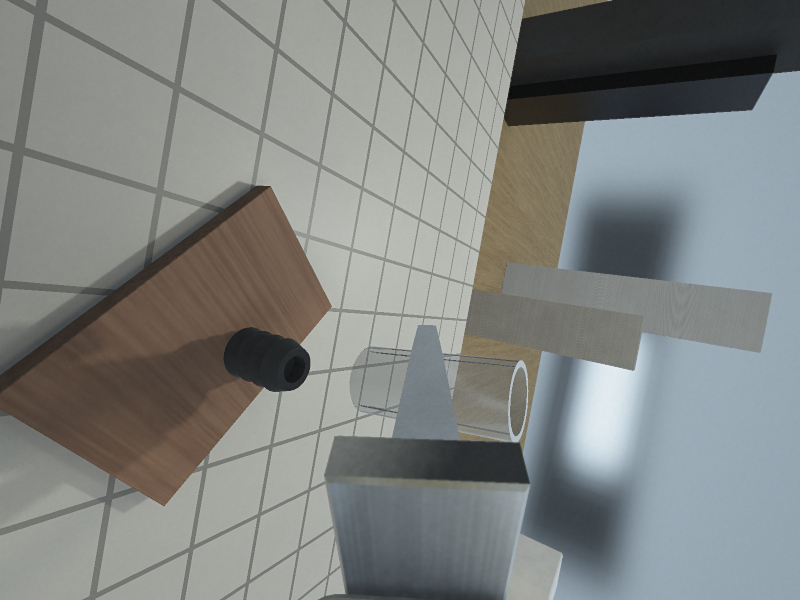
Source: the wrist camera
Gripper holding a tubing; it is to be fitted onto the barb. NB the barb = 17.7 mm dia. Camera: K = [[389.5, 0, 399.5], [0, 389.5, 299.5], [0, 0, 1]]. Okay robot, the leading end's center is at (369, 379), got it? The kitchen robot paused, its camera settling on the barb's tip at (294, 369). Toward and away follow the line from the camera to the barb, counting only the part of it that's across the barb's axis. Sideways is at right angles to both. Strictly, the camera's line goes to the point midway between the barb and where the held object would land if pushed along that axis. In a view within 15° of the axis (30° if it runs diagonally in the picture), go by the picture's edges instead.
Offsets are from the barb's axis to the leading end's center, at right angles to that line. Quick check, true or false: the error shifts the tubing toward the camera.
False
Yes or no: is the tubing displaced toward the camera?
No
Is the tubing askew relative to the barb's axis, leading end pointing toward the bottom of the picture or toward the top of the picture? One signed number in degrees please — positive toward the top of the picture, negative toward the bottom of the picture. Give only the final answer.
-8
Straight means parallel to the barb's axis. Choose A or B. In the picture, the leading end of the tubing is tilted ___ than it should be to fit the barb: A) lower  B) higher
A
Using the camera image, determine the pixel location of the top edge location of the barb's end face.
(302, 348)
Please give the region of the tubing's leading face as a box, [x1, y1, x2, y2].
[348, 346, 386, 412]
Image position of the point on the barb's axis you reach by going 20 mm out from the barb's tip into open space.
(343, 386)
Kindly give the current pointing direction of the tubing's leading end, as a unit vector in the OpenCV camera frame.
[-0.86, -0.02, 0.51]
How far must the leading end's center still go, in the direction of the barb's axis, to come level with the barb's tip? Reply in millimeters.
17 mm
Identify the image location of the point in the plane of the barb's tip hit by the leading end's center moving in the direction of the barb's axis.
(330, 366)
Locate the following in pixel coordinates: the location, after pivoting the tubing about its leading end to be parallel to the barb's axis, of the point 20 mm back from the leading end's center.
(422, 396)
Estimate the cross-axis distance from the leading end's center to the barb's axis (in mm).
17
